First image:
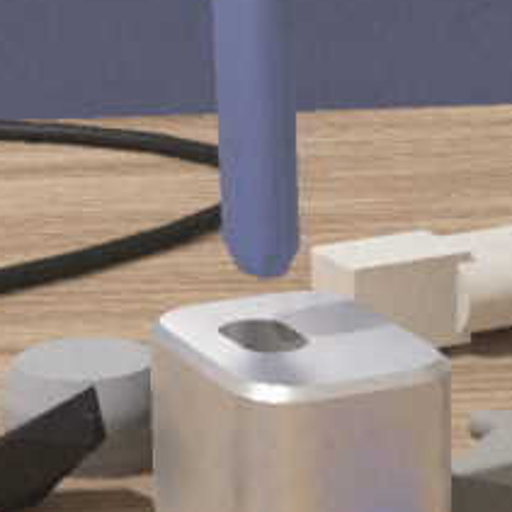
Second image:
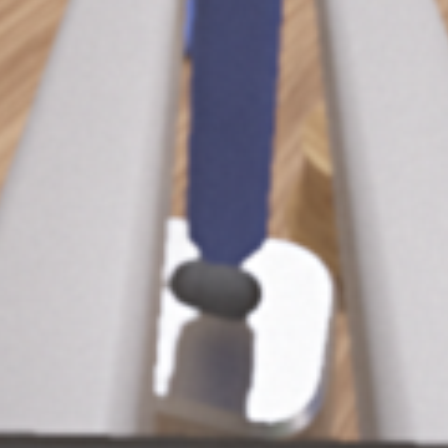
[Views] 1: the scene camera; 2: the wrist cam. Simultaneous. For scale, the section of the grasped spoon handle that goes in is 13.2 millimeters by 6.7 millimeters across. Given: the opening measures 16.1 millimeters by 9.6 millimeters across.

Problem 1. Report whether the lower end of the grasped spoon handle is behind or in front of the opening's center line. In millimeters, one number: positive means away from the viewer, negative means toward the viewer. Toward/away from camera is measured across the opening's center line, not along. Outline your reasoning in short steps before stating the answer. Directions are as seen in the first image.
The first image: lower end at [261, 272], opening at [263, 335]
The second image: lower end at [225, 254], opening at [216, 287]
Let g be the gap along the axis, d the offset away from the first image's camera, and s the offset to the right in the first image
s ≈ -0.1 mm
In the first image it looks 8.5 mm out along the axis: 0.96 g + 0.3 d = 8.5
In the second image it looks 1.5 mm across the axis (right is positive): 0.78 d - 0.63 s = 1.5
Solving: g = 8.3 mm, d = 1.8 mm
Answer: 1.8

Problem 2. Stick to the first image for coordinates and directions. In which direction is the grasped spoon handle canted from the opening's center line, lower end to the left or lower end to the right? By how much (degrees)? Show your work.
Lower end at [261, 272]
30 mm back along its center line: [253, 51]
If it were straight, that would be at [257, 53]
The difference has a component of 4.1 px to the left
At about 7.59 px/mm, that's 4.1 / 7.59 = 0.5 mm
Its upper end leans asin(0.5 / 30) = 1° that way, so its lower end points to the right
Answer: right, 1°

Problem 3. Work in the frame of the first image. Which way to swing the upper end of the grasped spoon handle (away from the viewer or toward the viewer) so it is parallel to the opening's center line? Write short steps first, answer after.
If it were straight, the grasped spoon handle would be seen about 74° from end-on
It's seen about 76° from end-on
Its upper end leans 76 - 74 = 2° away from the viewer, so its lower end points toward the viewer
Answer: toward

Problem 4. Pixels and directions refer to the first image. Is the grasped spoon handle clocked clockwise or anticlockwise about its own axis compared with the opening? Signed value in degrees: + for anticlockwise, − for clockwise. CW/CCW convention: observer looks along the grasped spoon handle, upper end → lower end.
10
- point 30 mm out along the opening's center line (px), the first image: [259, 118]
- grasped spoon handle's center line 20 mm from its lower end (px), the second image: [230, 154]
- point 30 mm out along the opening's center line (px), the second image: [214, 138]
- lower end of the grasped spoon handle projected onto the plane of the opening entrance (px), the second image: [225, 294]
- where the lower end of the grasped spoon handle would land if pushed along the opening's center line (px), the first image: [262, 331]
